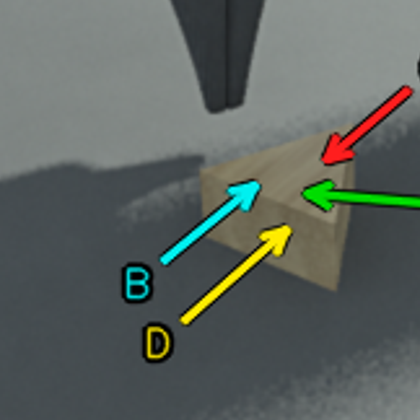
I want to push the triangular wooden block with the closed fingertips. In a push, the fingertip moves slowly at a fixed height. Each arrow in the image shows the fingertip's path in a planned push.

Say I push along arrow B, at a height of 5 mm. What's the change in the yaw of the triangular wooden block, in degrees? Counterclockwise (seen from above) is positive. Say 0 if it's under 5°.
-55

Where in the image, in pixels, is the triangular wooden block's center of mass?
(297, 203)

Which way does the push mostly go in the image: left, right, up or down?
right

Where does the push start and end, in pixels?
From (164, 259) to (254, 186)
